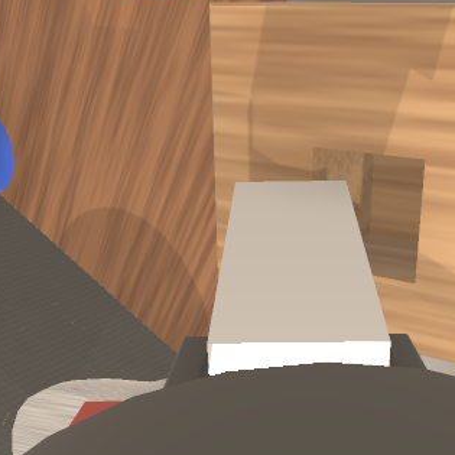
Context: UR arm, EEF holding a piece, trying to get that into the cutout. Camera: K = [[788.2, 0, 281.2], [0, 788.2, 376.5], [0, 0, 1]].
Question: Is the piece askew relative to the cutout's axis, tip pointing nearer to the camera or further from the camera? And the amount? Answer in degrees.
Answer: further, 28°
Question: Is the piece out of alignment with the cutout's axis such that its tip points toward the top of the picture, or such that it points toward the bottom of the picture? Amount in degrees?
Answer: up, 18°
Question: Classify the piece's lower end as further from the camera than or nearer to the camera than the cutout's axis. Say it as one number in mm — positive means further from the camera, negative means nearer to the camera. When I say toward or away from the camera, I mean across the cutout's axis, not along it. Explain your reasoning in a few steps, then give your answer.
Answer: Tip at [291, 234], cutout at [363, 215]
Gap along the axis ≈ 11.3 mm
Pushed straight in, it lands at [307, 227]
Its miss has a component of 56.4 px further from the camera
Scale that way ≈ 2.46 px/mm
Offset = 56.4 / 2.46 = 22.9 mm
Answer: 22.9
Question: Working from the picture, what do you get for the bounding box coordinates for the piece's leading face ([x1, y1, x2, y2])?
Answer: [235, 180, 345, 284]
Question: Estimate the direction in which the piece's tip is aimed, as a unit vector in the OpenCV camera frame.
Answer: [0.00, -0.49, 0.87]
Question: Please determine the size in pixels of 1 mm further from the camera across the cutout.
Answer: 2.6
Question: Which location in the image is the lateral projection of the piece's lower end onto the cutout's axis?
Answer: [347, 222]
